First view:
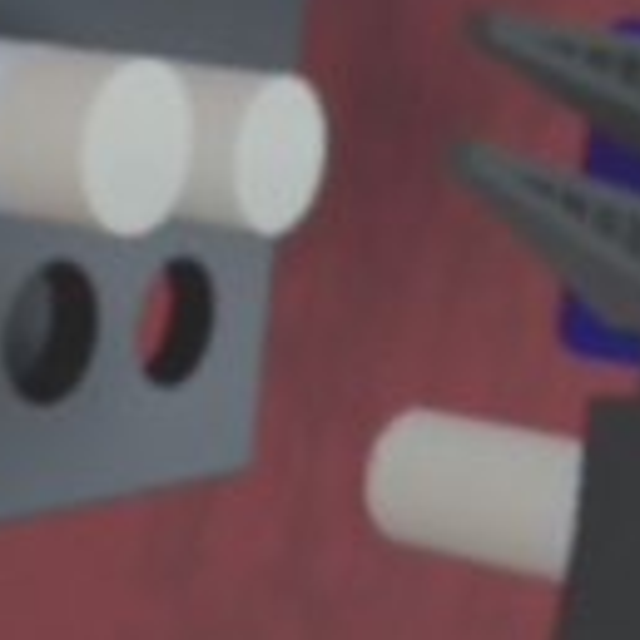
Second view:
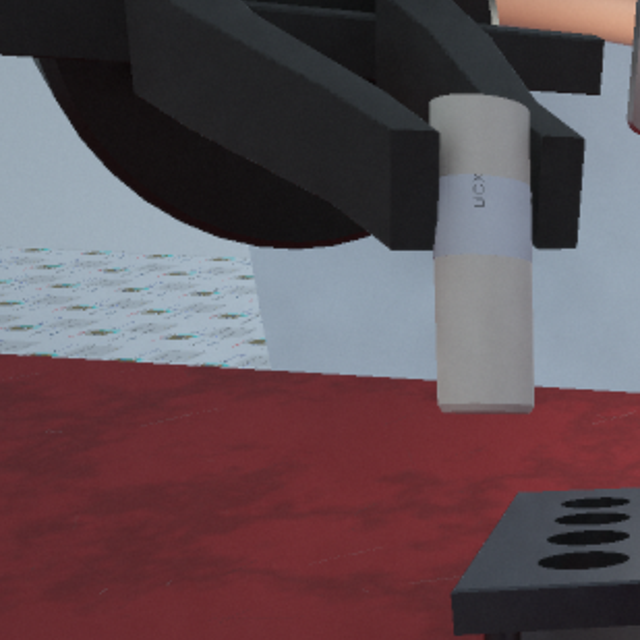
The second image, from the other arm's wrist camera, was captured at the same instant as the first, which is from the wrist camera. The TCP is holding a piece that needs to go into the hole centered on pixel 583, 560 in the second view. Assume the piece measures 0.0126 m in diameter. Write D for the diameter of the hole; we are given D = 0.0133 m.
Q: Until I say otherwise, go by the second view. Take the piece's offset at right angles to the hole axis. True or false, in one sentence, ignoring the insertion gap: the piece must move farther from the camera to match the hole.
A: True, it must move farther from the camera.
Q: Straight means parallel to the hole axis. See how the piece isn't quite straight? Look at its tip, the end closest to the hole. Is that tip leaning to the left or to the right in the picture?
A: Left
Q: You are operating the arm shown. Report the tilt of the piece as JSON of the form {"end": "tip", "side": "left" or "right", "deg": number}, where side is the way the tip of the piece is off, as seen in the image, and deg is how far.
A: {"end": "tip", "side": "left", "deg": 3}
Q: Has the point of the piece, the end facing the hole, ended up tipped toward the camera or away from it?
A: Toward the camera
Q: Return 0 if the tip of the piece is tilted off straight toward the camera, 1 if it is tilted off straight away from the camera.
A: 0
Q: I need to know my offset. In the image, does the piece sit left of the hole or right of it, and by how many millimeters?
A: Left of it, 11.9 mm
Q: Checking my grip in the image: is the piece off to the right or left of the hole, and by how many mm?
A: Left, 11.9 mm
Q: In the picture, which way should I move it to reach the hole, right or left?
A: right
